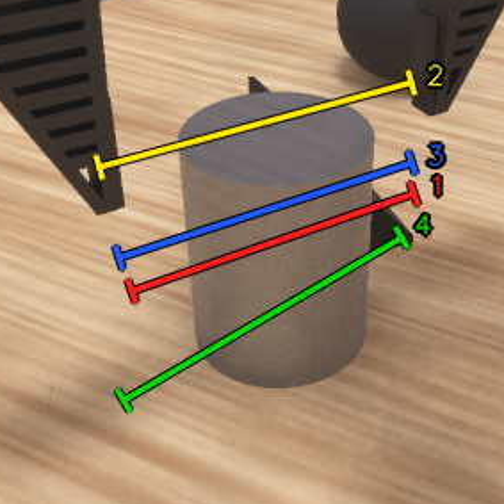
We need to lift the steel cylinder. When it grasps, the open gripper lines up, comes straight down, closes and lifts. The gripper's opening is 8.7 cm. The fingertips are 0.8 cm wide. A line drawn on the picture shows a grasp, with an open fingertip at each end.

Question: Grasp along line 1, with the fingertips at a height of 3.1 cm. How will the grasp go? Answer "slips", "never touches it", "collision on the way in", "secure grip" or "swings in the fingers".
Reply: secure grip
